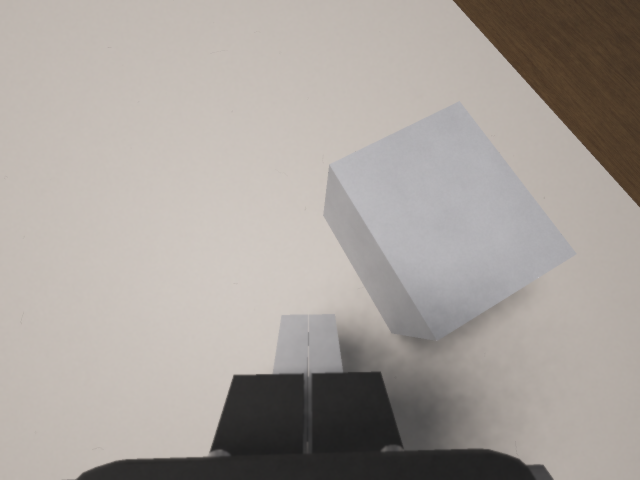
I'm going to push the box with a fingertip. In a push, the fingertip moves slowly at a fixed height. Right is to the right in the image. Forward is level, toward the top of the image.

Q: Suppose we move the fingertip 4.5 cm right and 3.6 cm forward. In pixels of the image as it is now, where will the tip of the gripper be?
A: (406, 243)

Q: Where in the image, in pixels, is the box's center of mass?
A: (421, 230)

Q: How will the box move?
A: It slides along with almost no turn.
